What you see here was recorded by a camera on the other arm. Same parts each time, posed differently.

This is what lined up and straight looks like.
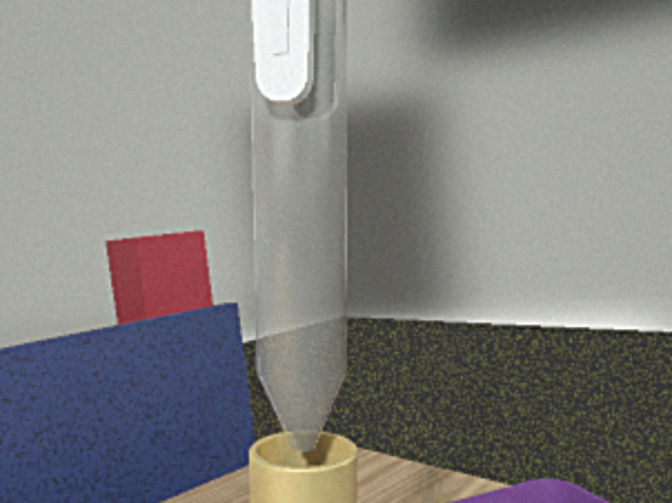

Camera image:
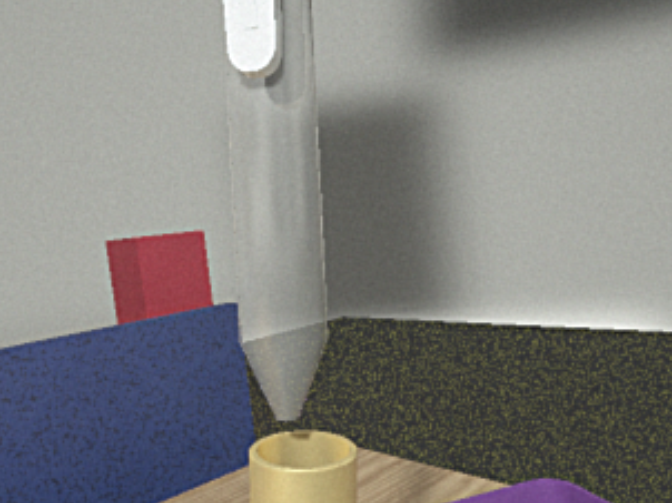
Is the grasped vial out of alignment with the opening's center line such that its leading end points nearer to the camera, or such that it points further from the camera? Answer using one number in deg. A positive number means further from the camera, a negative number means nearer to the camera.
-7
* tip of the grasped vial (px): (287, 418)
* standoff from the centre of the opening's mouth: 6.3 mm

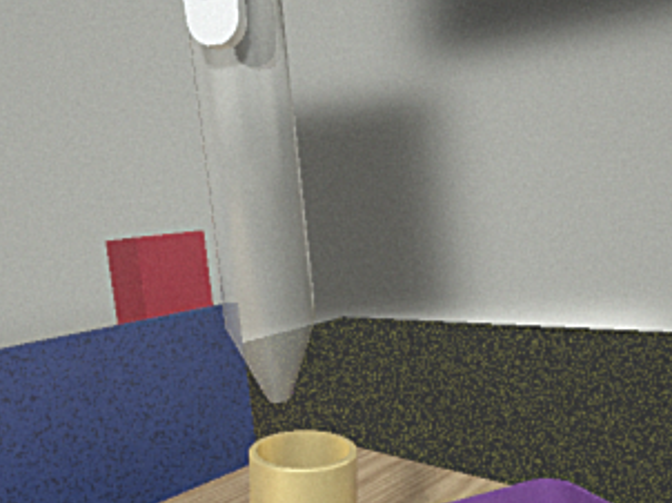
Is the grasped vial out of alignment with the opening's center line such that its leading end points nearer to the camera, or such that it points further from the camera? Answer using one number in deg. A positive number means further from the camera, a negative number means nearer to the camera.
1
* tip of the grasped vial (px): (279, 398)
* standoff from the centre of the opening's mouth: 10.6 mm

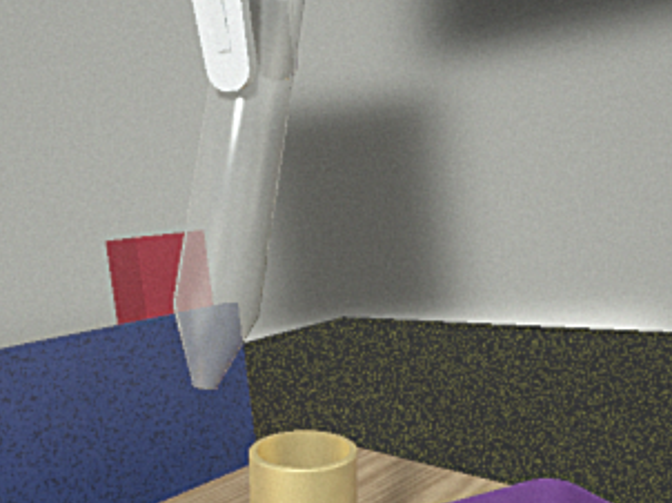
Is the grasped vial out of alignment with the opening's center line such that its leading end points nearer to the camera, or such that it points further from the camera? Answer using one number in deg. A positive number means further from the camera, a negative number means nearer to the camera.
-14
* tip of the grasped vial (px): (204, 388)
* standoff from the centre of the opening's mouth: 12.3 mm

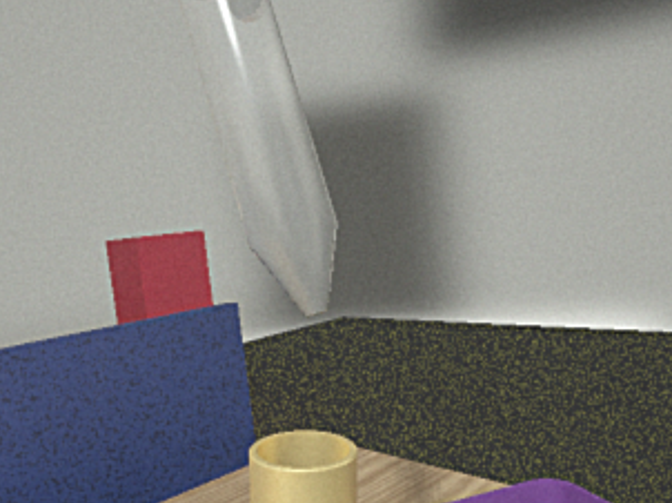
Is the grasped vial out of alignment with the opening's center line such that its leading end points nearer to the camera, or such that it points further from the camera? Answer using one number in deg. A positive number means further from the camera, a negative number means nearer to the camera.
-12
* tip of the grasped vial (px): (316, 313)
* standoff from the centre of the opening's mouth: 29.3 mm

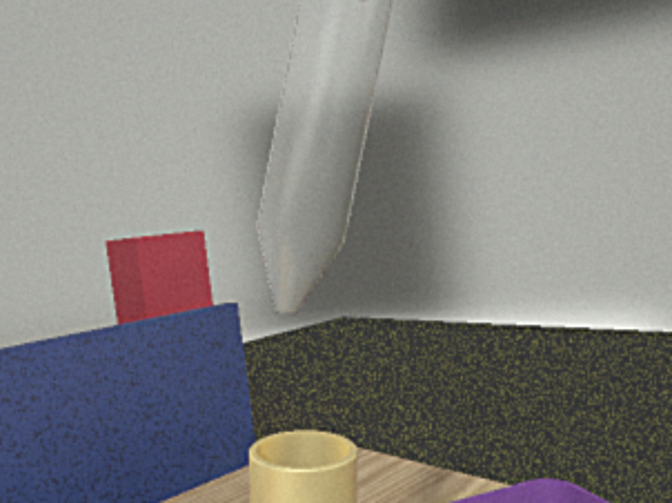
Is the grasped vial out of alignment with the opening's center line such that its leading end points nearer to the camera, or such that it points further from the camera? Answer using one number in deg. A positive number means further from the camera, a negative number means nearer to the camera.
-1
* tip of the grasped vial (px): (285, 312)
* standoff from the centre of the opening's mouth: 28.6 mm

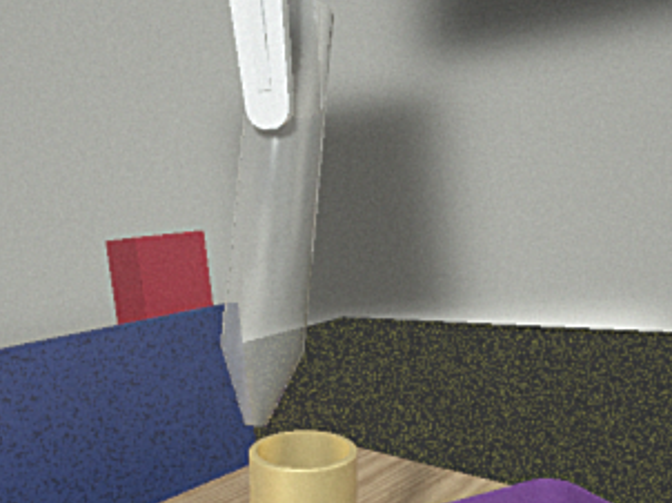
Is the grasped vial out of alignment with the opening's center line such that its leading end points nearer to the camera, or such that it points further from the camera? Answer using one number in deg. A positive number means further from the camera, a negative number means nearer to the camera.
-13
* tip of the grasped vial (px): (255, 424)
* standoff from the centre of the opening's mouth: 2.9 mm
